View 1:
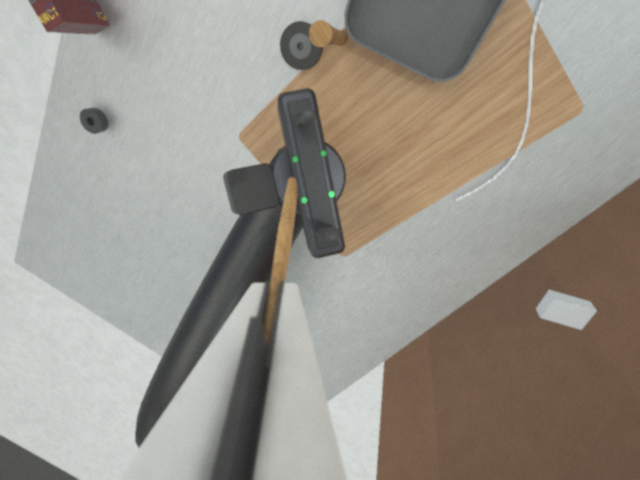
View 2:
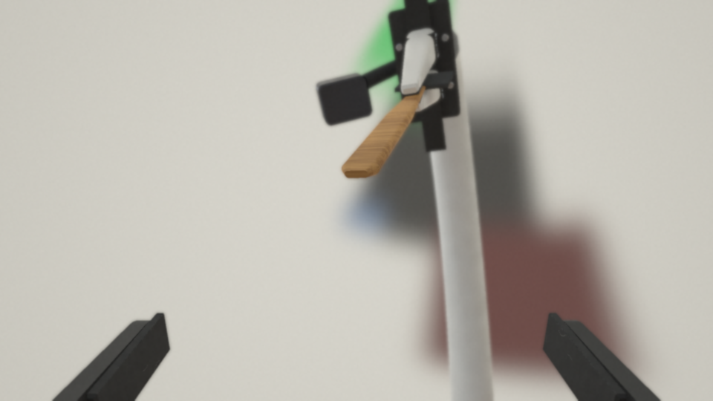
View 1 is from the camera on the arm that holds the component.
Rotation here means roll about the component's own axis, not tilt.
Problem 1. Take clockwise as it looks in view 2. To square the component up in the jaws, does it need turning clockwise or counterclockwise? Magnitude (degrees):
Counterclockwise, 4 degrees
